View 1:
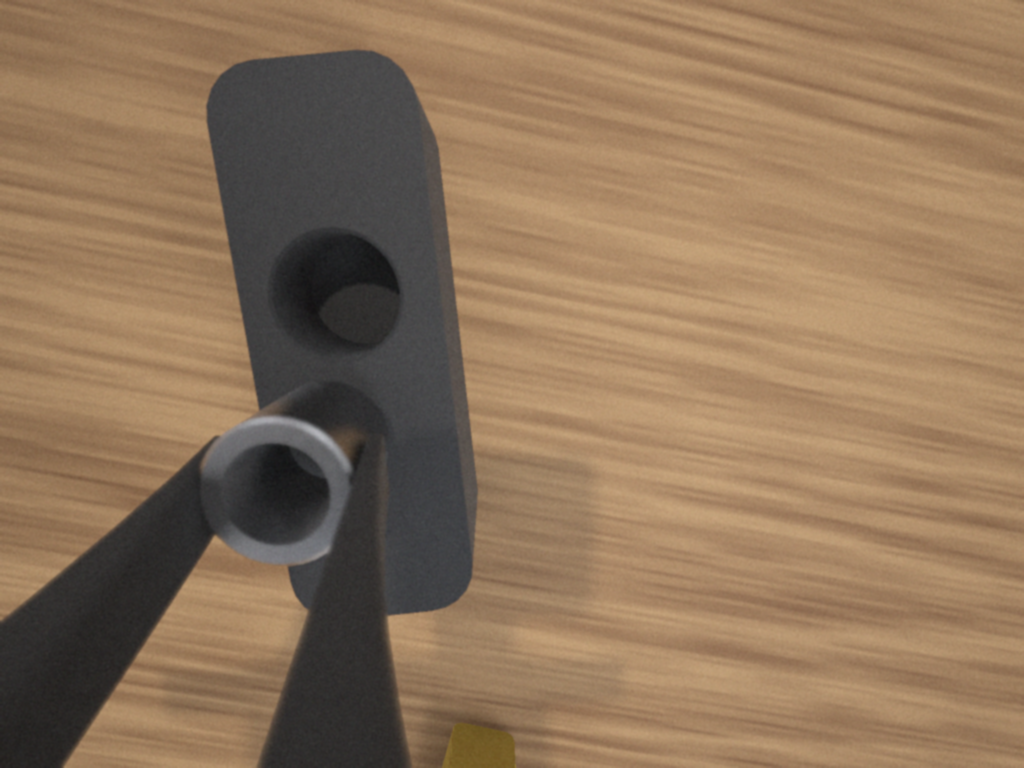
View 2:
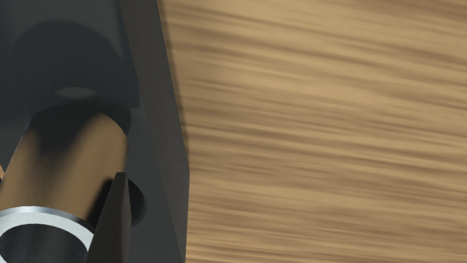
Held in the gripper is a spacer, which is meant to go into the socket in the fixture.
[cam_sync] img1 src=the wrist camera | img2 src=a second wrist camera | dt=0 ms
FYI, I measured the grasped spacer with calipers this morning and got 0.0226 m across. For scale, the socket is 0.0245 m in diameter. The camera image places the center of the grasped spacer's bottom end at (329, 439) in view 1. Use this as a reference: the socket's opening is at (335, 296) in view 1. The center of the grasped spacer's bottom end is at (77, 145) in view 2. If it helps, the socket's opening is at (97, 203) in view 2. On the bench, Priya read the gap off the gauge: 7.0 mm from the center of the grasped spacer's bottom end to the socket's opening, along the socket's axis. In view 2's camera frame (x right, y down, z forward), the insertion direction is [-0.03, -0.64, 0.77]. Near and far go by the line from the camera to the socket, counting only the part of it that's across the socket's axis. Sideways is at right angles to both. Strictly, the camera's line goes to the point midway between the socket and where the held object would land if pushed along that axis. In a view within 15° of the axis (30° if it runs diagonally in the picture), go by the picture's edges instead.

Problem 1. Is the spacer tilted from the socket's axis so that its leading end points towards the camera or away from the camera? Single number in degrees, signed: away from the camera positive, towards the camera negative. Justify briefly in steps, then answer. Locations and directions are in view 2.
Leading end at (77, 145)
20 mm back along its center line: (55, 214)
If it were straight, that would be at (55, 214)
The difference has a component of 0.0 px away from the camera
At about 3.41 px/mm, that's 0.0 / 3.41 = 0.0 mm
Its rear end leans asin(0.0 / 20) = 0° that way
=> 0
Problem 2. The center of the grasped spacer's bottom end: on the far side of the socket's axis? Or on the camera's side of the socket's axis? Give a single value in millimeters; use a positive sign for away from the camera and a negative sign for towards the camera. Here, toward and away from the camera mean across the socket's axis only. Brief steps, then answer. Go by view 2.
View 2: leading end at (77, 145), socket at (97, 203)
View 1: leading end at (329, 439), socket at (335, 296)
Let g be the gap along the axis, d the offset away from view 2's camera, and s the offset to the right in view 2
s ≈ -8.1 mm
In view 2 it looks -11.4 mm out along the axis: 0.75 g + 0.66 d + 0.03 s = -11.4
In view 1 it looks 25.9 mm across the axis (down is positive): -0.87 d - 0.5 s = 25.9
Solving: g = 7.2 mm, d = -25.1 mm
=> -25.1
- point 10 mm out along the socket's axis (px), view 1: (321, 299)
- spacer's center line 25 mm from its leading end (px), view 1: (284, 486)
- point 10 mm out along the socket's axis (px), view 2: (90, 233)
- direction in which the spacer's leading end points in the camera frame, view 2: [-0.03, -0.64, 0.77]
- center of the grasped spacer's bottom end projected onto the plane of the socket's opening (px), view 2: (83, 125)
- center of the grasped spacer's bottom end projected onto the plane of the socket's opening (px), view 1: (338, 429)
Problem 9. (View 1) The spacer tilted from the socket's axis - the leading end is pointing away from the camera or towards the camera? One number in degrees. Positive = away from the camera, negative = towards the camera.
0
